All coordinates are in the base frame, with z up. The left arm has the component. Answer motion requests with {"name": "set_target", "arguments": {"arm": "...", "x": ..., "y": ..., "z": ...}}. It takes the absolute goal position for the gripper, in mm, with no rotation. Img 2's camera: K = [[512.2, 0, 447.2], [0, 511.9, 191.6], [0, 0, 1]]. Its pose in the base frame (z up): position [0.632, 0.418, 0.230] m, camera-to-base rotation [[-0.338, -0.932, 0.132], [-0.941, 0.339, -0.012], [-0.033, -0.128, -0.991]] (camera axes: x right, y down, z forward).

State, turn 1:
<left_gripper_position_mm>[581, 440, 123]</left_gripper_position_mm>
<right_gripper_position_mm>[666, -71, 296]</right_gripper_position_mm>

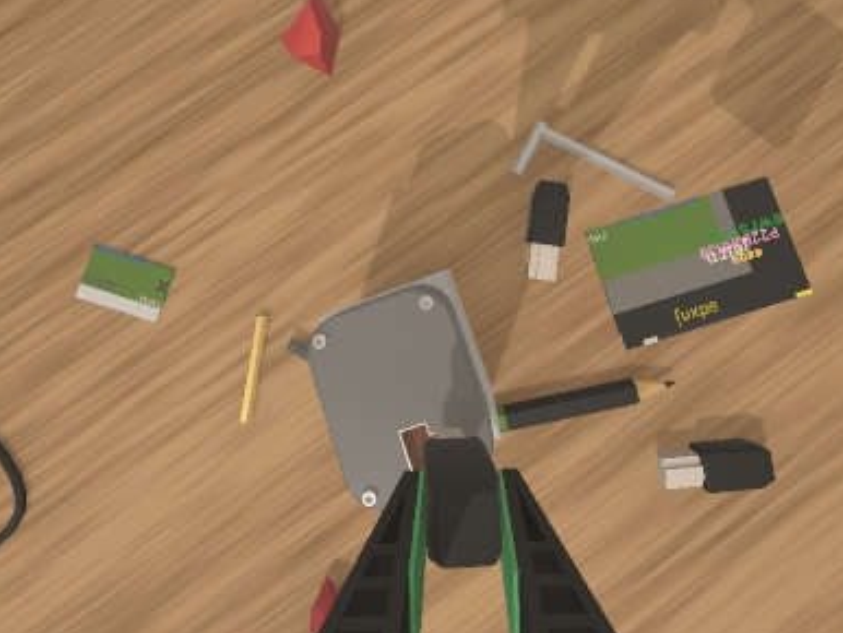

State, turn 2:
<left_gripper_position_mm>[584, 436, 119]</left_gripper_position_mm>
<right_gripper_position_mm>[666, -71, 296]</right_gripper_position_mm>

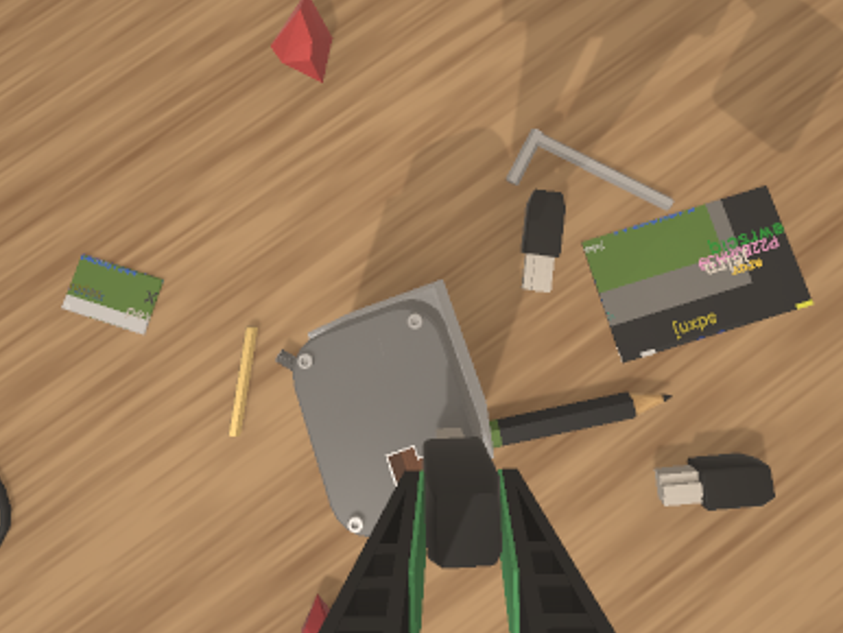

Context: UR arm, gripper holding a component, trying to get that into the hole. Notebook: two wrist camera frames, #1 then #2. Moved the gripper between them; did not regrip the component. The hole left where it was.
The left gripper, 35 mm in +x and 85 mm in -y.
{"name": "set_target", "arguments": {"arm": "left", "x": 619, "y": 351, "z": 119}}
